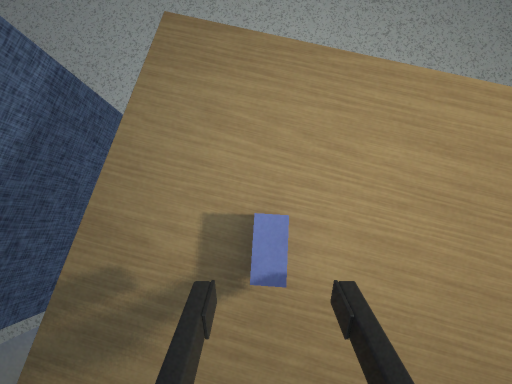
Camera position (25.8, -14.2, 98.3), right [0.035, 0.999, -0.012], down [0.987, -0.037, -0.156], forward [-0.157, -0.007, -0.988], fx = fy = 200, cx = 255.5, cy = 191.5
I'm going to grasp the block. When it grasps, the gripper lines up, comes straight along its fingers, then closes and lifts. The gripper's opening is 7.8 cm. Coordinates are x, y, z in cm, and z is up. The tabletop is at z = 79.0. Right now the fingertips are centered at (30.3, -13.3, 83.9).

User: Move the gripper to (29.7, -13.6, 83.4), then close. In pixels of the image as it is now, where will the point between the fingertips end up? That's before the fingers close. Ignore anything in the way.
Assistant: (268, 279)

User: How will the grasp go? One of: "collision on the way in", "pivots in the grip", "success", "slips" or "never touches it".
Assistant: never touches it
